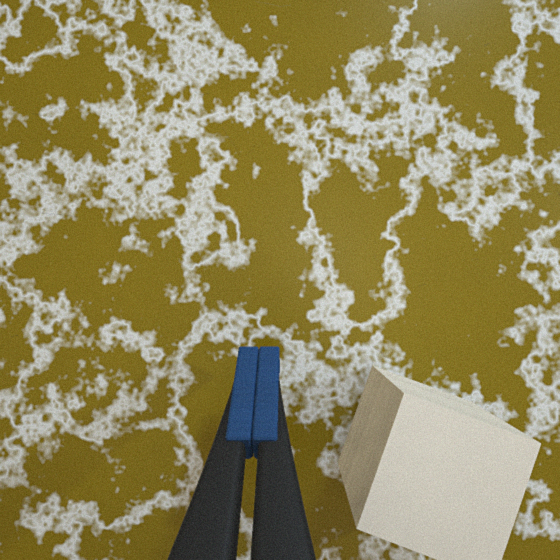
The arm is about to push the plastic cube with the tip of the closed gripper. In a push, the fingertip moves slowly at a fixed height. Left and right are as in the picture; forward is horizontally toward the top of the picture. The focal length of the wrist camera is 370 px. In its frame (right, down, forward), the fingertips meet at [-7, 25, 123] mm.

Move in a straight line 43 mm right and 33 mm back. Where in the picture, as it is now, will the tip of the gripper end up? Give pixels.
[388, 457]

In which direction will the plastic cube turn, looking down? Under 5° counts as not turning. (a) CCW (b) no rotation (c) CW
a

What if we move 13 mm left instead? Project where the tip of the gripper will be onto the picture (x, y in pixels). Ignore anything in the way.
[221, 355]

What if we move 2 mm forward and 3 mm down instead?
[260, 348]
